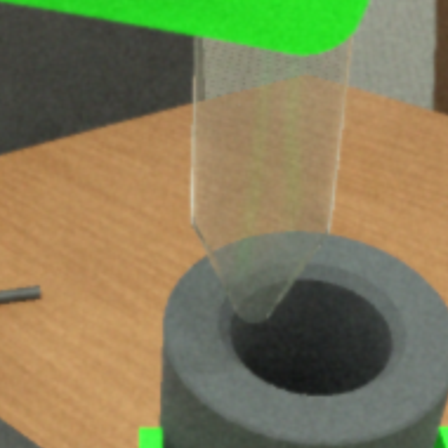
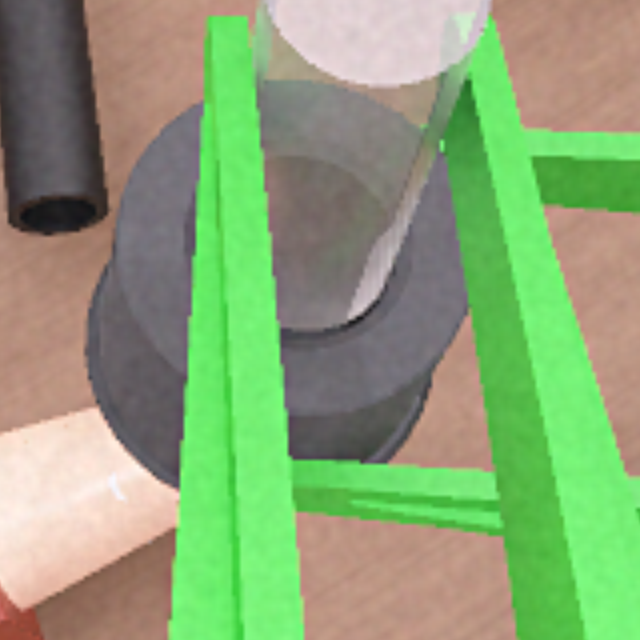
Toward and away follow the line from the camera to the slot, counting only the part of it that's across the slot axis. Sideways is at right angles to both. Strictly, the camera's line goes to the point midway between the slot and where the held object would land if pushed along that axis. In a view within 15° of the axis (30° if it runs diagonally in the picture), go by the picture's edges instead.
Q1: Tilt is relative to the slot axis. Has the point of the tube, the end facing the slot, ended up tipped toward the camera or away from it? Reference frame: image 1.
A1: Toward the camera
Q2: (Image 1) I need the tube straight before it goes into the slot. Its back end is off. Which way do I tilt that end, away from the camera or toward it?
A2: Toward the camera.
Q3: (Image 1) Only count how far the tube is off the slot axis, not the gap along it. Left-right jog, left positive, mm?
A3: -6.8 mm
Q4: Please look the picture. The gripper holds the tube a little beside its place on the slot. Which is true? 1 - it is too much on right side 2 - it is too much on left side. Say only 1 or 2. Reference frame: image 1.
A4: 2
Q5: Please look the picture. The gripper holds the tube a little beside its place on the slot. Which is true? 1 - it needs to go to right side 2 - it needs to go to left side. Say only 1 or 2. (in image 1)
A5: 1
